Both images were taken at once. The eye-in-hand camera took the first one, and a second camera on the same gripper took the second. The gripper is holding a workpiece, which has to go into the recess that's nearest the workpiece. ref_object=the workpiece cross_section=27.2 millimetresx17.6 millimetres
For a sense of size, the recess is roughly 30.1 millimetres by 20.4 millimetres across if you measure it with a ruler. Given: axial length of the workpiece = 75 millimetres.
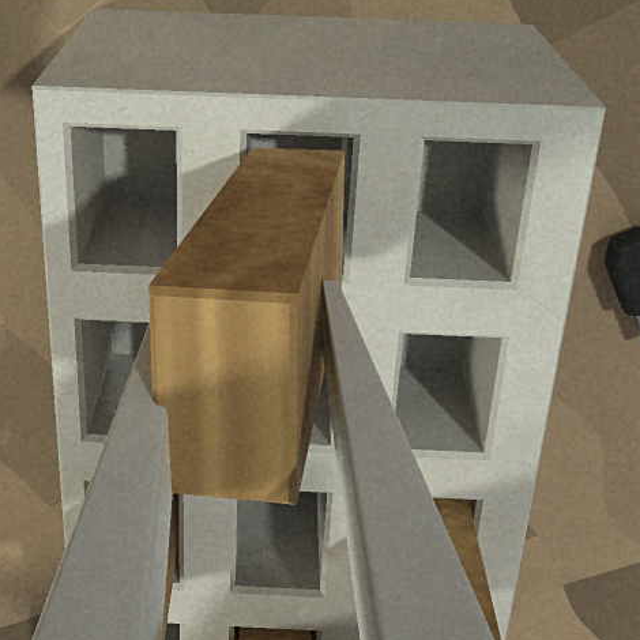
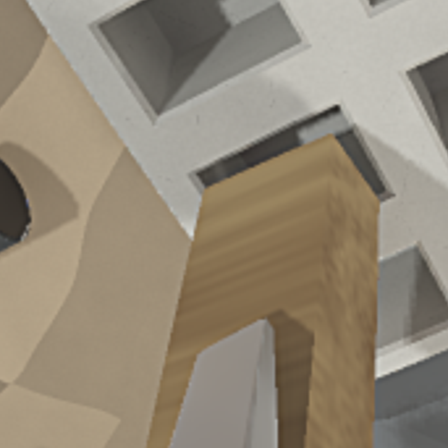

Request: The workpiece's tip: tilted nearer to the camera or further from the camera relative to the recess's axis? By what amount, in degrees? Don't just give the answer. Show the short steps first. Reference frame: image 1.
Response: Tip at (298, 216)
50 mm back along its center line: (256, 318)
If it were straight, that would be at (299, 370)
The difference has a component of 48.2 px nearer to the camera
At about 5.85 px/mm, that's 48.2 / 5.85 = 8.2 mm
Its rear end leans asin(8.2 / 50) = 9° that way, so its tip points further from the camera
Answer: further, 9°
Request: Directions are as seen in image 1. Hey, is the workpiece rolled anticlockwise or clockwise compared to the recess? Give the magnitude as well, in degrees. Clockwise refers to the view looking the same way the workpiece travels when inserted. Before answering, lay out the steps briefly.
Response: Across its tip, its midline runs from (257, 215) to (338, 218)
Matched to the recess, that would run from (257, 213) to (338, 220)
So it's rolled about 3° anticlockwise
Answer: anticlockwise, 3°
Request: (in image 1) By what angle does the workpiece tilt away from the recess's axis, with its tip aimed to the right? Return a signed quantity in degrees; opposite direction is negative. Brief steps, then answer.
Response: Tip at (298, 216)
50 mm back along its center line: (256, 318)
If it were straight, that would be at (299, 370)
The difference has a component of 42.5 px to the left
At about 6.95 px/mm, that's 42.5 / 6.95 = 6.1 mm
Its rear end leans asin(6.1 / 50) = 7° that way, so its tip points to the right
Answer: 7
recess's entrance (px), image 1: (296, 208)
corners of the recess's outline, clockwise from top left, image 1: (246, 135), (354, 139), (343, 277), (242, 273)
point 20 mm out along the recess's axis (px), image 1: (296, 258)
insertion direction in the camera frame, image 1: [0.04, -0.40, 0.91]
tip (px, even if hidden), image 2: (291, 191)
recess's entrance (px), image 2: (291, 185)
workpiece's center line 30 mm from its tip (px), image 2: (276, 311)
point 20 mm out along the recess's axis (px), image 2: (291, 241)
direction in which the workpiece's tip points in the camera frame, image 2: [0.09, -0.69, 0.72]
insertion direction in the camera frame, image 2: [0.01, -0.55, 0.84]
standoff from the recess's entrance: 3.2 mm
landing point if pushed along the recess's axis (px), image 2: (291, 183)
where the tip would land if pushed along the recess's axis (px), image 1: (298, 209)
